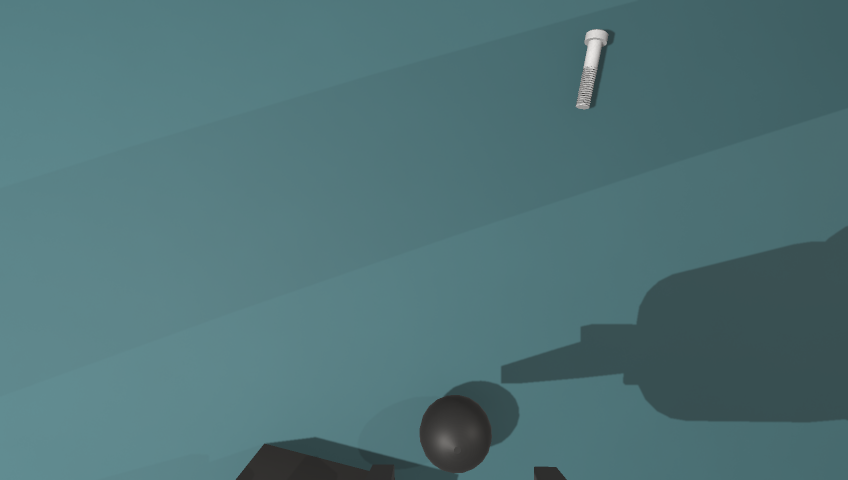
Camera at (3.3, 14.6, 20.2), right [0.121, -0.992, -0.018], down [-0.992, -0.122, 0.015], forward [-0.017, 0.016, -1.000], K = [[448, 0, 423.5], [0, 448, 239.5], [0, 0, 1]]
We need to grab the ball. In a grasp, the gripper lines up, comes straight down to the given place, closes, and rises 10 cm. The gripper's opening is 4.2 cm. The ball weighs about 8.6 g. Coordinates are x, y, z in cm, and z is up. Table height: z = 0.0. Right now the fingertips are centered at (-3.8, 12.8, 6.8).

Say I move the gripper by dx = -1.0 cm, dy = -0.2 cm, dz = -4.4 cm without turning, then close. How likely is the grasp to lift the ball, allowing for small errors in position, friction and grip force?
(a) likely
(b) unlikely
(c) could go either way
c
